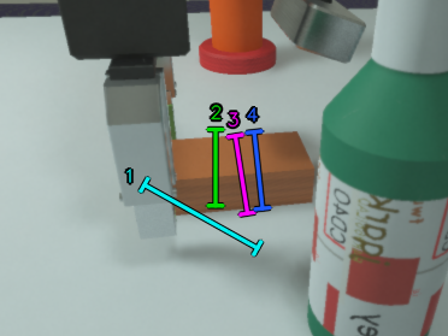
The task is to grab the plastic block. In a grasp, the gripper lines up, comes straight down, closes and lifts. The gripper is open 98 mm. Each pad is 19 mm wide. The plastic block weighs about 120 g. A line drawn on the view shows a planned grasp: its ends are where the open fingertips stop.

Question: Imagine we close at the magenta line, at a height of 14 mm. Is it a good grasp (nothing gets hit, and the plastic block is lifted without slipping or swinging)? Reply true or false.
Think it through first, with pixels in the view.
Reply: Open fingertips: (235, 135) and (247, 213)
Way in: clear.
The fingers overlap it by 13 mm from their tips.
Width at the pads: 52 mm
Once gripped, the pads press on it head-on.
Weight: about 120 g
Center of mass: (235, 170), 4 mm horizontally from the middle of where it's gripped
The pads can hold that.
Answer: true
